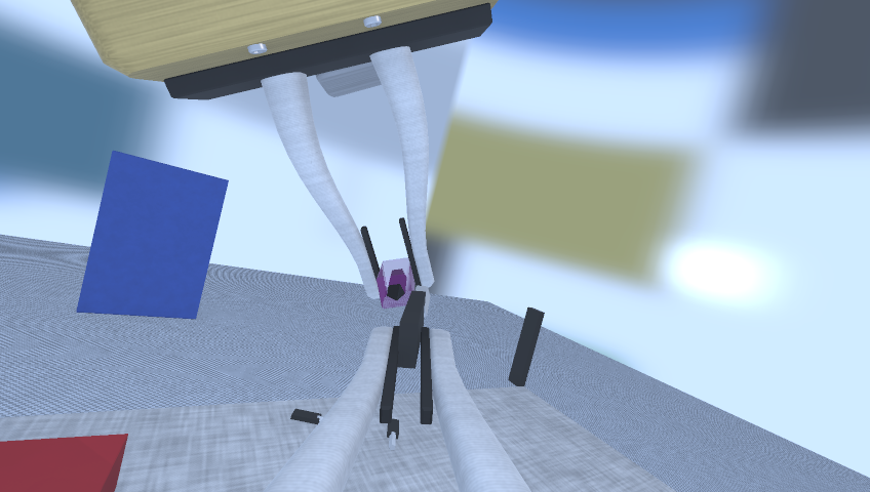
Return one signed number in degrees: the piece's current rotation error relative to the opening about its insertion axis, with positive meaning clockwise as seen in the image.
12
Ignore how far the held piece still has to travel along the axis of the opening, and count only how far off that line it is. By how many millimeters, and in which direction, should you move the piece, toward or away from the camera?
2.5 mm away from the camera
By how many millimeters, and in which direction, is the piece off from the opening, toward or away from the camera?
2.5 mm toward the camera
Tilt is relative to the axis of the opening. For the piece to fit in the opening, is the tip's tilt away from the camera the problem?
Yes
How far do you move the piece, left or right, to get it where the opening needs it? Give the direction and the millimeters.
10.5 mm left
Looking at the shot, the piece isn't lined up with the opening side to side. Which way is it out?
Right
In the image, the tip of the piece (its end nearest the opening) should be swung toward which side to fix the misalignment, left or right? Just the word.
left
